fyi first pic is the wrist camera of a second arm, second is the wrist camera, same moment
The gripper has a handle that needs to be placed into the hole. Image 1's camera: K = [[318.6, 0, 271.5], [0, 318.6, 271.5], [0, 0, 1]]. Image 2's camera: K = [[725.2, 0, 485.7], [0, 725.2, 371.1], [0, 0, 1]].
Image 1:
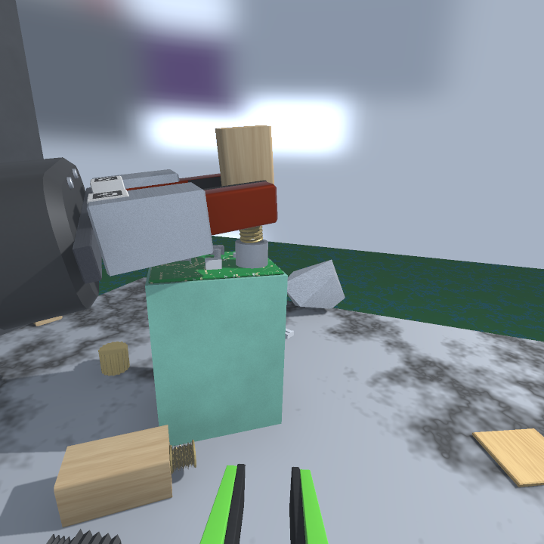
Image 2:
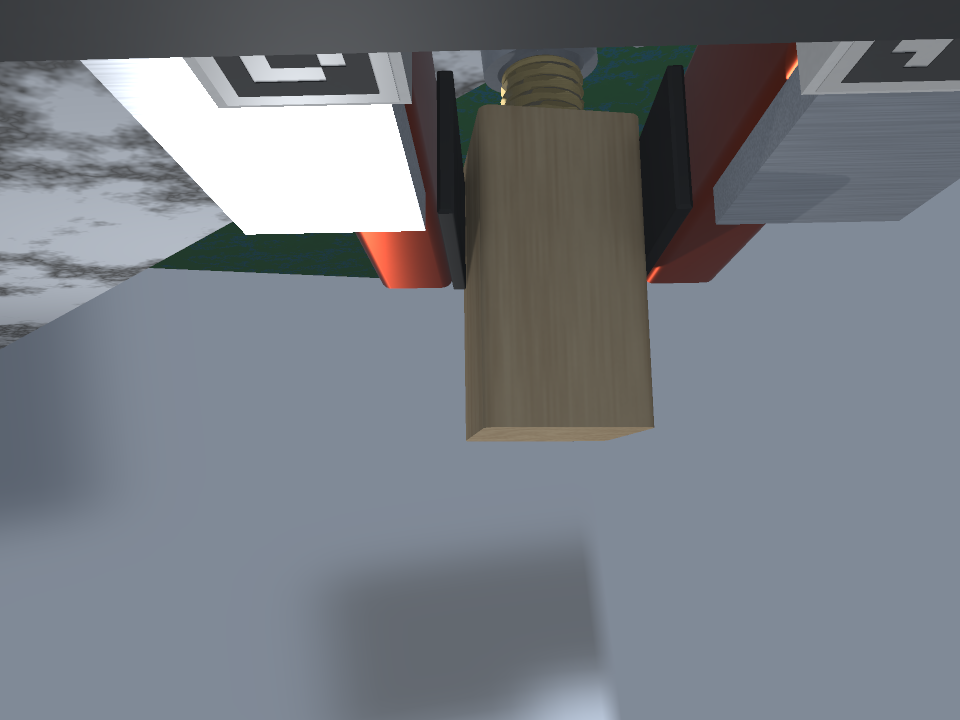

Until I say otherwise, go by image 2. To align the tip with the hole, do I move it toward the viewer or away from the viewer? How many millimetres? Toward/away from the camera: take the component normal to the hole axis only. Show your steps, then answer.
Image 2: tip at [541, 77], hole at [540, 70]
Image 1: tip at [251, 239], hole at [251, 241]
Let g be the gap along the axis, d the offset away from image 2's camera, and s the offset to the right in image 2
s ≈ 0.0 mm
In image 2 it looks 1.2 mm out along the axis: 0.91 g + 0.41 d = 1.2
In image 1 it looks -0.1 mm across the axis (right is positive): 0.87 d - 0.49 s = -0.1
Solving: g = 1.4 mm, d = -0.1 mm
Final answer: Away, 0.1 mm
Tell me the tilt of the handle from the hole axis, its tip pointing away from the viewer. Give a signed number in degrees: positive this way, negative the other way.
9
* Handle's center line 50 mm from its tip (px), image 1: [244, 161]
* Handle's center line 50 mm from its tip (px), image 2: [549, 330]
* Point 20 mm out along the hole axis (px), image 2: [553, 172]
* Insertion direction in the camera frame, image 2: [-0.12, -0.99, 0.04]
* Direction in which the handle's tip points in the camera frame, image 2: [-0.02, -0.98, 0.17]
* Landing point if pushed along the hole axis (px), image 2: [540, 70]
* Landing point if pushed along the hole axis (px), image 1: [251, 241]
